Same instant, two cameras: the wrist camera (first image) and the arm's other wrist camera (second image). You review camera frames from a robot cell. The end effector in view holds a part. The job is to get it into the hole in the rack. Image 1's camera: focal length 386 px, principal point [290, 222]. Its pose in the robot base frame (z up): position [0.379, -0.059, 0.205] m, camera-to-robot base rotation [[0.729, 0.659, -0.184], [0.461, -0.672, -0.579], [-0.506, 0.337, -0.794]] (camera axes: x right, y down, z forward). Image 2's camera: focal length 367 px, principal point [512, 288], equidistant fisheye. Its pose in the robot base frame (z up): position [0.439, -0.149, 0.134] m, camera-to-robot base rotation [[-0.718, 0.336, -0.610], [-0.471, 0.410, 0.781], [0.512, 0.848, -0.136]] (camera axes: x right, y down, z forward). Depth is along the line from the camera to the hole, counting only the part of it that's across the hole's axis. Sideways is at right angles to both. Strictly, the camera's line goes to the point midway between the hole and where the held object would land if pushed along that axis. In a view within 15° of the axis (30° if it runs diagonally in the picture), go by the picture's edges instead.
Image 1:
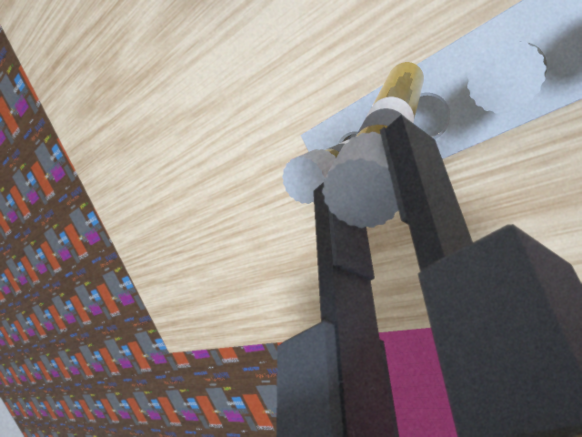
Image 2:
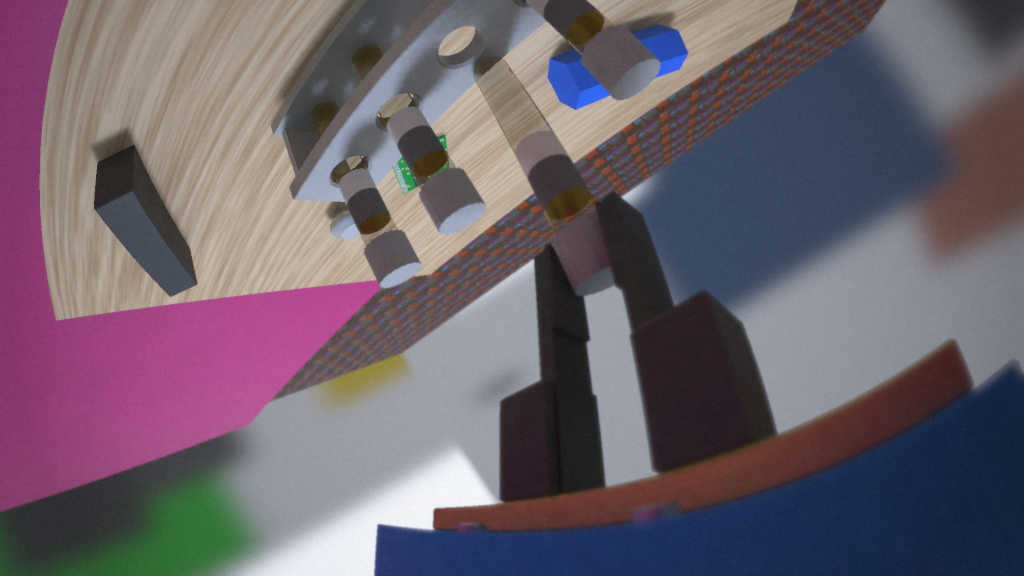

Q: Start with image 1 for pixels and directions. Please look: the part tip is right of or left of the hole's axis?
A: left

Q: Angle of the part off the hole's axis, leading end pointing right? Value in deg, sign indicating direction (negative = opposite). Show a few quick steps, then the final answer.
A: Leading end at [405, 79]
50 mm back along its center line: [386, 128]
If it were straight, that would be at [357, 87]
The difference has a component of 30.4 px right
At about 3.47 px/mm, that's 30.4 / 3.47 = 8.8 mm
Its rear end leans asin(8.8 / 50) = 10° that way, so its leading end points left
So: -10

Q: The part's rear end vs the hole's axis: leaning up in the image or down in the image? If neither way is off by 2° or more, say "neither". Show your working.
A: Leading end at [405, 79]
50 mm back along its center line: [386, 128]
If it were straight, that would be at [357, 87]
The difference has a component of 39.8 px down in the image
At about 3.74 px/mm, that's 39.8 / 3.74 = 10.6 mm
Its rear end leans asin(10.6 / 50) = 12° that way, so its leading end points up in the image
So: down

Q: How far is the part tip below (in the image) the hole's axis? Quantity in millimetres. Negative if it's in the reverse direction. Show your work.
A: Leading end at [405, 79], hole at [424, 117]
Gap along the axis ≈ 2.9 mm
Pushed straight in, it lands at [407, 79]
Its miss has a component of 37.6 px up in the image
Scale that way ≈ 2.73 px/mm
Offset = 37.6 / 2.73 = 13.8 mm
So: -13.8
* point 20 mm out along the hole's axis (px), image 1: [411, 124]
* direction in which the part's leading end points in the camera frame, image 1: [0.33, -0.55, 0.76]
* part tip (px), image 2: [490, 70]
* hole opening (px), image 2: [462, 47]
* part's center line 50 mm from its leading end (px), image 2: [546, 163]
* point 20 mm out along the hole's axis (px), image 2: [492, 83]
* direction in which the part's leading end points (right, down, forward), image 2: [-0.34, -0.87, 0.36]
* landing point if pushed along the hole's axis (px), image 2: [486, 66]

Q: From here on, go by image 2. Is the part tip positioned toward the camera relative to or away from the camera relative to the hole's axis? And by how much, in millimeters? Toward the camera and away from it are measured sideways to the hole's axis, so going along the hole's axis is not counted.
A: away, 15.9 mm

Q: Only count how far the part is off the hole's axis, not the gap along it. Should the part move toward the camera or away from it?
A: toward
